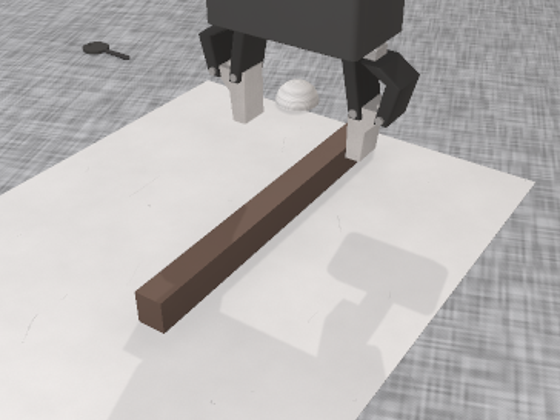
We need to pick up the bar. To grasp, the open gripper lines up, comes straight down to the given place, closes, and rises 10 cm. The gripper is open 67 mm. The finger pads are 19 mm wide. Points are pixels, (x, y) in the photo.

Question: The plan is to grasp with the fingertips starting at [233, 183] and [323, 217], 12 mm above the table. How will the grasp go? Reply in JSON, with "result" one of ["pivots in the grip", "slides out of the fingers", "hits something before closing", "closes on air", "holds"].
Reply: {"result": "holds"}
